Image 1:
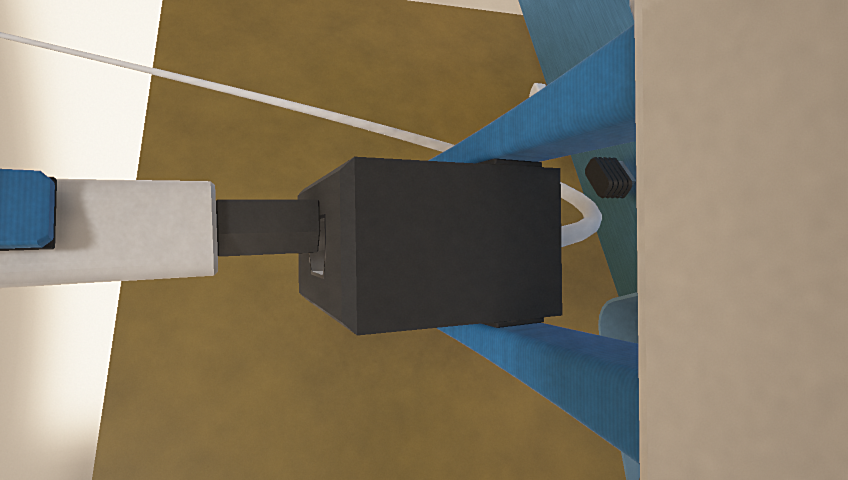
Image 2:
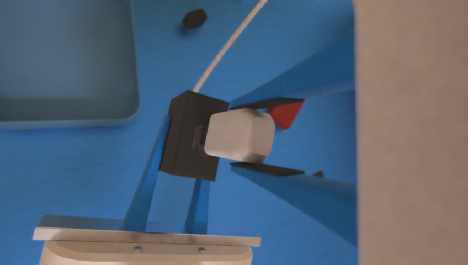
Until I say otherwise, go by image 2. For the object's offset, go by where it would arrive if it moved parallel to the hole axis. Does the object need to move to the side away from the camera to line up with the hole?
No
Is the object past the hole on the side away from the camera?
Yes
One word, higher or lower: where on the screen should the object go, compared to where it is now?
lower
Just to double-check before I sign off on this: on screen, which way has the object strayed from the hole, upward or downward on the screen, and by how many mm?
Upward, 1.8 mm
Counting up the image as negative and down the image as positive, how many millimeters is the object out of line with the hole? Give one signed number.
-1.8 mm
